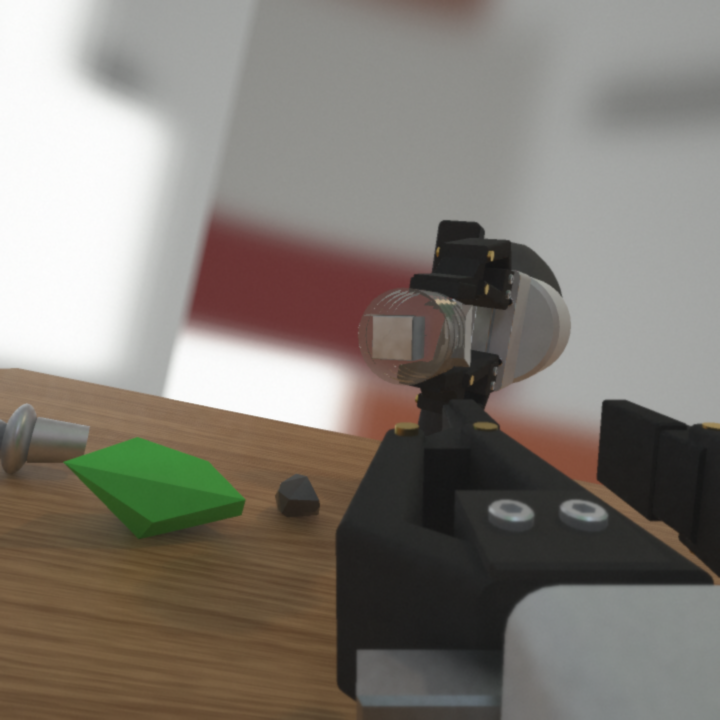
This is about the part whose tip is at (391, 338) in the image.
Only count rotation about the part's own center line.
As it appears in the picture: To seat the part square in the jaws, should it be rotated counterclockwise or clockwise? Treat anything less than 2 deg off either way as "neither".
clockwise
